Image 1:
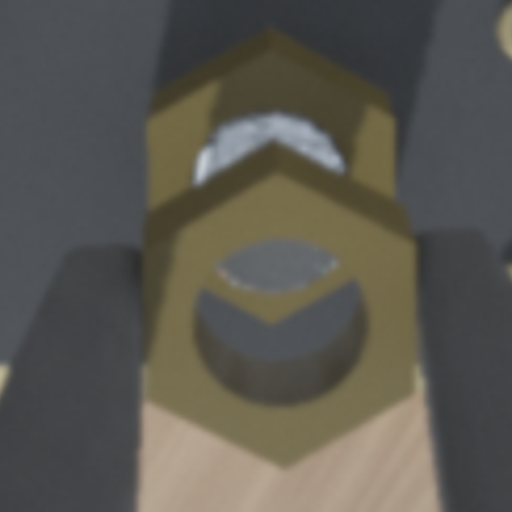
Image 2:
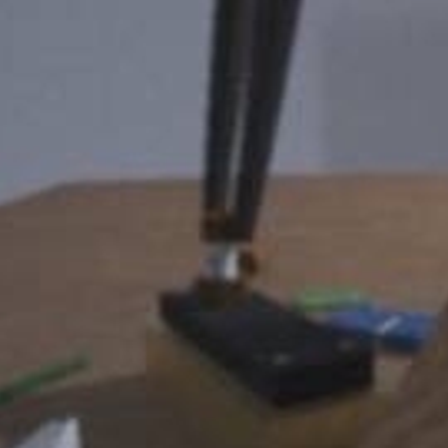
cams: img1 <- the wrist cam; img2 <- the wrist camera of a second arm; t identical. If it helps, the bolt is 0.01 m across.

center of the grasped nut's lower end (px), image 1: [277, 280]
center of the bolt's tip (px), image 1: [272, 220]
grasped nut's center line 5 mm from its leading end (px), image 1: [279, 305]
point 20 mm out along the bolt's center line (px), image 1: [278, 308]
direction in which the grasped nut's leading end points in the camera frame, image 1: [-0.02, -0.26, 0.96]
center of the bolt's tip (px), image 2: [219, 249]
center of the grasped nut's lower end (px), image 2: [227, 240]
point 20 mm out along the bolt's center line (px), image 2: [216, 188]
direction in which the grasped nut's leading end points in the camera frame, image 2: [0.02, 0.98, 0.20]
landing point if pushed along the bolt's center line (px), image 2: [228, 248]
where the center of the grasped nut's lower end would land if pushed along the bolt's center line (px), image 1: [276, 268]

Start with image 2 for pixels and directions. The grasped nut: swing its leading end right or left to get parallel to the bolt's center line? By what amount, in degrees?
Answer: right, 2°

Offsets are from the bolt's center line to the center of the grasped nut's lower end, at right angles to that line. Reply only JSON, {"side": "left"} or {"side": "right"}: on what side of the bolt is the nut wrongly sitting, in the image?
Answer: {"side": "right"}

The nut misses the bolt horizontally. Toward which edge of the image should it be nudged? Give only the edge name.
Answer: left

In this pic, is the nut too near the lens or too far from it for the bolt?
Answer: Too far

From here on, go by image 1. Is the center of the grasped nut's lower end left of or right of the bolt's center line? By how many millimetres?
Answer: 0 mm
